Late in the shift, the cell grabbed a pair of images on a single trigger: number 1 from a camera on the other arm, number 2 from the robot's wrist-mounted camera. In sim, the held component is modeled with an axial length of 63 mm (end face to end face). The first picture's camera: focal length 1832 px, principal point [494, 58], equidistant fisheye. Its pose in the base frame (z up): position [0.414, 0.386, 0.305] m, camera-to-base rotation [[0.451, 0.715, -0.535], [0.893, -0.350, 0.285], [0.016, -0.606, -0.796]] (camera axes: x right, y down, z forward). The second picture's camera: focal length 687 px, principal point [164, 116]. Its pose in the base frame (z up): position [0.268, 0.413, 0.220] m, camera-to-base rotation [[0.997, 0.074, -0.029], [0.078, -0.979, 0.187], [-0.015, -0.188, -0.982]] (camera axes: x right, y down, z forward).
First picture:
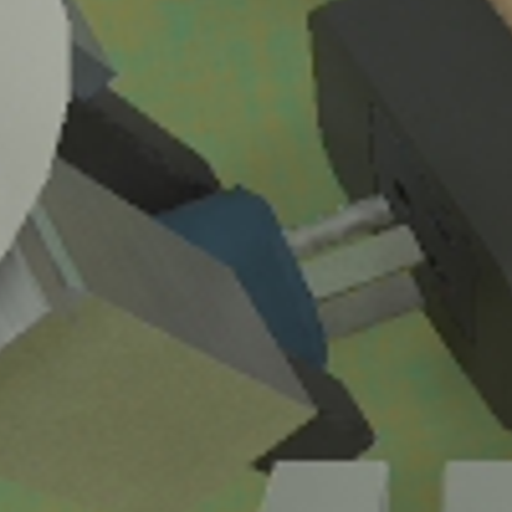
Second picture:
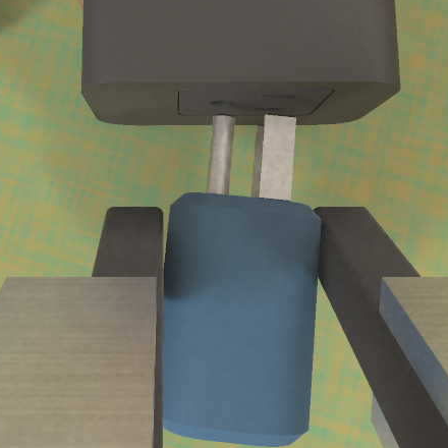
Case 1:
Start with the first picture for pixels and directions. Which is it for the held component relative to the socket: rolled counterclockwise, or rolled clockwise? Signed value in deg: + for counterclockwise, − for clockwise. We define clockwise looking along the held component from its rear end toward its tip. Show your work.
Across its tip, its midline runs from [382, 194] to [427, 281]
Matched to the socket, that would run from [382, 195] to [427, 280]
So it's rolled about 1° clockwise
Answer: -1
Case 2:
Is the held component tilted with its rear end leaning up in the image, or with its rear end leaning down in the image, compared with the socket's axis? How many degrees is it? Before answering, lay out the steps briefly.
Tip at [404, 237]
20 mm back along its center line: [278, 285]
If it were straight, that would be at [284, 296]
The difference has a component of 12.6 px up in the image
At about 6.88 px/mm, that's 12.6 / 6.88 = 1.8 mm
Its rear end leans asin(1.8 / 20) = 5° that way, so its tip points down in the image
Answer: 5° up
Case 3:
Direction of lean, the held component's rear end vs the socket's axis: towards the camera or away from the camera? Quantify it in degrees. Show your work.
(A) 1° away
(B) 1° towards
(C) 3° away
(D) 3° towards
If it were straight, the held component would be seen about 76° from end-on
It's seen about 79° from end-on
Its rear end leans 79 - 76 = 3° away from the camera, so its tip points towards the camera
Answer: C
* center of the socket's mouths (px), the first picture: [422, 226]
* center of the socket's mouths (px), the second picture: [250, 103]
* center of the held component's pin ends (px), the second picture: [251, 118]
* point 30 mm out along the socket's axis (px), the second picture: [253, 245]
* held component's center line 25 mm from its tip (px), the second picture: [242, 236]
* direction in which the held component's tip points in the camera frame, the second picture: [0.10, -0.98, 0.19]
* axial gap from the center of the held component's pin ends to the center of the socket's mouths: 3.3 mm
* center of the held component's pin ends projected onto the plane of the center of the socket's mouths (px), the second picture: [251, 103]
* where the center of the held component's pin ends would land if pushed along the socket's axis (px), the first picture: [423, 228]
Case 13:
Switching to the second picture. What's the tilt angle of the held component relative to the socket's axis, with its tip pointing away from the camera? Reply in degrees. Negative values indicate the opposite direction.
1
